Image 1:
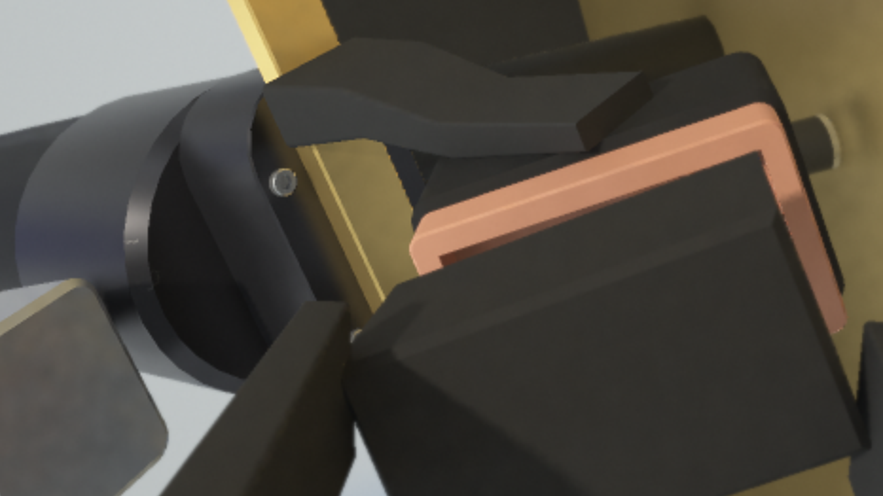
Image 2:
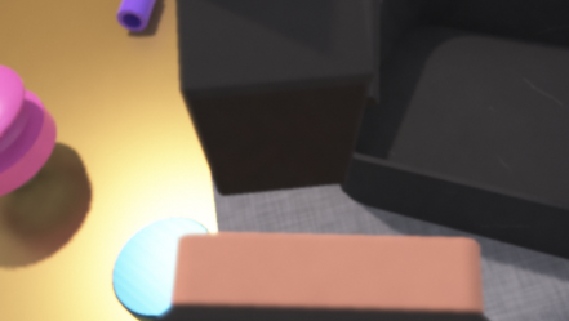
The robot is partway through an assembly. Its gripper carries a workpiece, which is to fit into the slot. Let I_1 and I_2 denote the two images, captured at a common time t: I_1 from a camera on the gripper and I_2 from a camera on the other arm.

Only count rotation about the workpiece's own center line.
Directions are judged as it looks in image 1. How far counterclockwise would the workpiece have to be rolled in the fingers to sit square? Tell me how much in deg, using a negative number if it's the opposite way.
-24
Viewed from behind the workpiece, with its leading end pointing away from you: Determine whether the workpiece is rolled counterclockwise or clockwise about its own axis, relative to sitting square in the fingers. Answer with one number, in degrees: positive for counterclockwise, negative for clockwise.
24
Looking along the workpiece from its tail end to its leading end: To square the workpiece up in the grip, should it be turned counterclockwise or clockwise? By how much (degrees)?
Clockwise, 24°
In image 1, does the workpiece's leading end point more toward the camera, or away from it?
Away
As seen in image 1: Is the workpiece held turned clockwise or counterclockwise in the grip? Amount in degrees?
Counterclockwise, 24°
